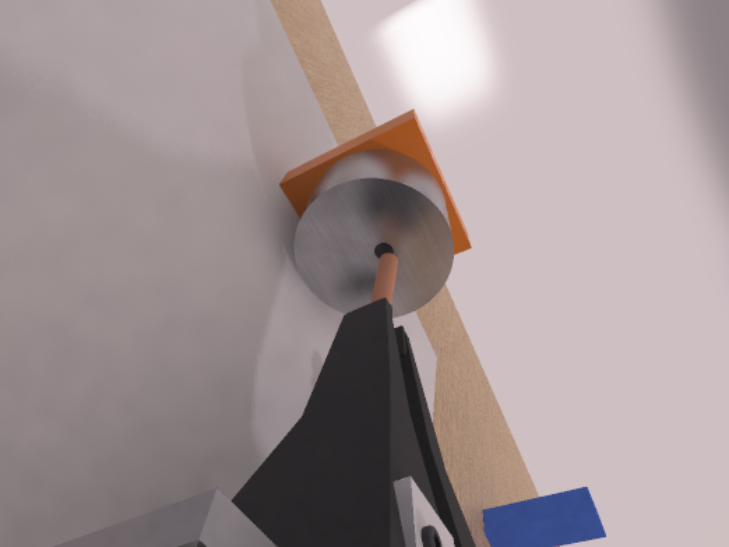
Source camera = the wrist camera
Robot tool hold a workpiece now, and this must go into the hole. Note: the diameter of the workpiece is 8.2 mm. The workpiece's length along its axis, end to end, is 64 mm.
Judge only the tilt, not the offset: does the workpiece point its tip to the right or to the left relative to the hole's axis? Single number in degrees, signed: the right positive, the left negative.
4
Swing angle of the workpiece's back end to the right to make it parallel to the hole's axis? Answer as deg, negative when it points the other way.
4
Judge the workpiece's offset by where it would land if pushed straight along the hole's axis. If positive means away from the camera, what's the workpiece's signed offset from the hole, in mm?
+3 mm
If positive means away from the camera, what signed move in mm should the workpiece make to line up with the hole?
-3 mm
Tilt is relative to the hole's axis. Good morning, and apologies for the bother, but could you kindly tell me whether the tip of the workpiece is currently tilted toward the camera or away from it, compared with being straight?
Toward
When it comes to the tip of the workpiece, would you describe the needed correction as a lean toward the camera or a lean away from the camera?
Away
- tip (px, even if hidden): (388, 260)
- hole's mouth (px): (383, 251)
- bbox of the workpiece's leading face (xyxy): [381, 253, 396, 266]
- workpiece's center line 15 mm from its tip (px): (385, 279)
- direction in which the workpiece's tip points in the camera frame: [0.12, -0.59, 0.80]
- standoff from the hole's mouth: 2 mm
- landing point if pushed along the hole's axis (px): (389, 257)
